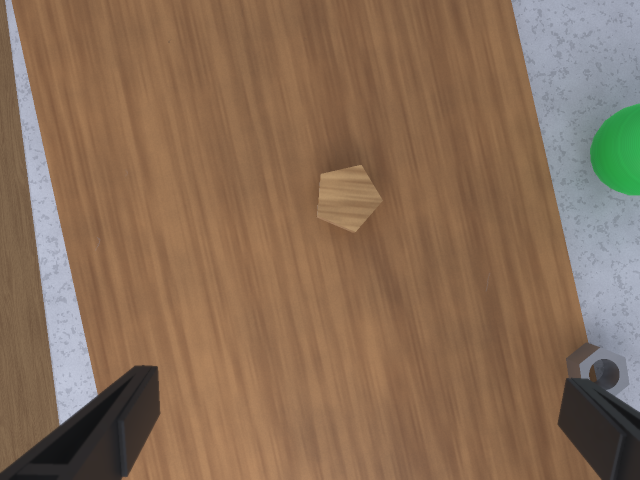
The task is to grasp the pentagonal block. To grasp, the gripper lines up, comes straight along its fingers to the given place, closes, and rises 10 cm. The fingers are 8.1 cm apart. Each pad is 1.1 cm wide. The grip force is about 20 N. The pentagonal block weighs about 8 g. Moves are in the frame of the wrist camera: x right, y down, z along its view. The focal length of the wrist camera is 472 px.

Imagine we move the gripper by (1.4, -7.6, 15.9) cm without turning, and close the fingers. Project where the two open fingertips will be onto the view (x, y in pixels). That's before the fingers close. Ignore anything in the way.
(286, 153) and (436, 159)

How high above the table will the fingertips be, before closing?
1.3 cm

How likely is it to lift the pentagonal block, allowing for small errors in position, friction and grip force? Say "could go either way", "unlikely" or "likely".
unlikely

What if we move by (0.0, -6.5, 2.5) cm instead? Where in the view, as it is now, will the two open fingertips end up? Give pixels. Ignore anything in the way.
(193, 102) and (511, 115)

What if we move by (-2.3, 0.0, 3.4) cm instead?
(119, 350) and (415, 358)
